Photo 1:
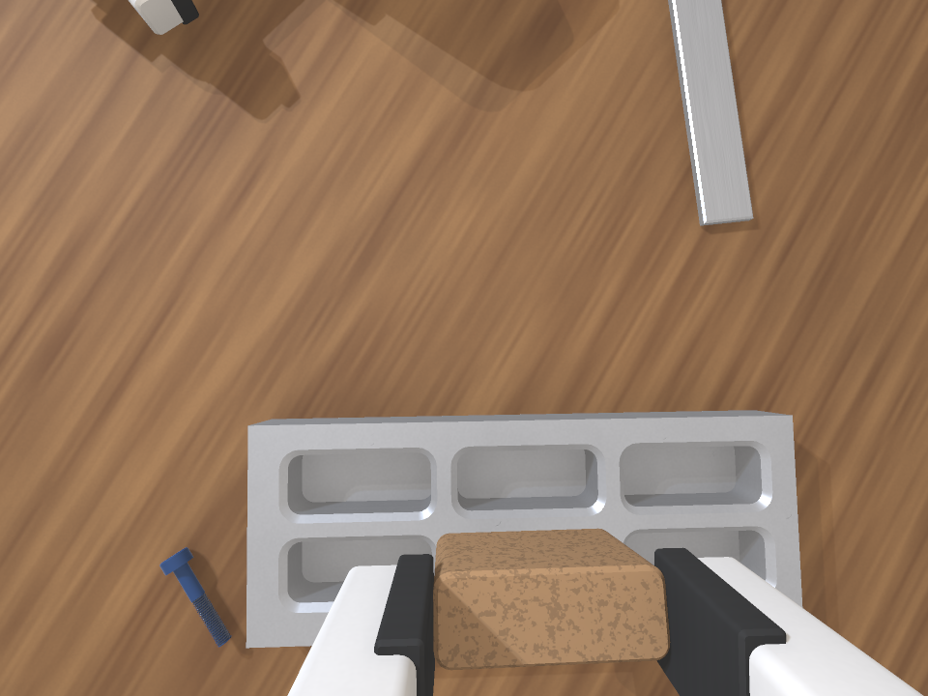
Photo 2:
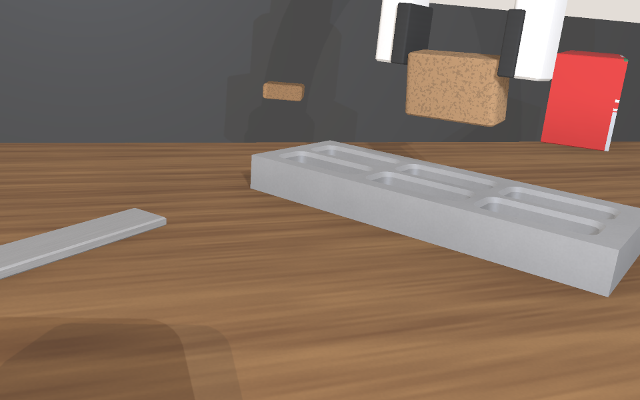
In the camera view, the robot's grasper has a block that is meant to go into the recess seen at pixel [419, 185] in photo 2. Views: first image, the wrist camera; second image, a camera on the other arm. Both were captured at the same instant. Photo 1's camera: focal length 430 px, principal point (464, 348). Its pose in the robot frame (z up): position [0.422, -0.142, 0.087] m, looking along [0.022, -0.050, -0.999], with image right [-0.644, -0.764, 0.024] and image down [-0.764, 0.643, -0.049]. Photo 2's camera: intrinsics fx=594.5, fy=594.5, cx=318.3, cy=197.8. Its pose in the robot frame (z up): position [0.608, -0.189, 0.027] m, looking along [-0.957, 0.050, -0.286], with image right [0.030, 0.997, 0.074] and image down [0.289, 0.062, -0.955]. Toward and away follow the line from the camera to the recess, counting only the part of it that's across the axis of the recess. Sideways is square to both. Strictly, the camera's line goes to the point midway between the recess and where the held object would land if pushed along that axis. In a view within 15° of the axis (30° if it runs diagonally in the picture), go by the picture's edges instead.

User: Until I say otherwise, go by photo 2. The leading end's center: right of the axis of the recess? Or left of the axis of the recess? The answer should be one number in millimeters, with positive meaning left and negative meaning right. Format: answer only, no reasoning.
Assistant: -9.6
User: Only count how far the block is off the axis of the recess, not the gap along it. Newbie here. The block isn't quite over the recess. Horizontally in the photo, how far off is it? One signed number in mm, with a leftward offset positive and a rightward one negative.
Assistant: -9.6 mm
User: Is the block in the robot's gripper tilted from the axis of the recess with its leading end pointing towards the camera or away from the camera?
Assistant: away
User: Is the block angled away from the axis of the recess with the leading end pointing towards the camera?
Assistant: no
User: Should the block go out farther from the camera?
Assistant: No
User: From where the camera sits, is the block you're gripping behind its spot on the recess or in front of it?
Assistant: Behind
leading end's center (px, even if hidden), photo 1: (525, 565)
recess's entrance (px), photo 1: (528, 481)
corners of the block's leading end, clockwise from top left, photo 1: (439, 536), (606, 530), (610, 594), (440, 600)
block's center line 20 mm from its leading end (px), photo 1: (547, 607)
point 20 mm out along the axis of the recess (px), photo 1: (544, 504)
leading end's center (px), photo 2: (453, 117)
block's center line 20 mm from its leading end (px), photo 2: (457, 64)
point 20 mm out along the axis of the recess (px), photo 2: (425, 134)
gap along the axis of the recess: 26.7 mm
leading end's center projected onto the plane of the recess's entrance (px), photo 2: (444, 184)
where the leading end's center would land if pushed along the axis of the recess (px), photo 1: (508, 520)
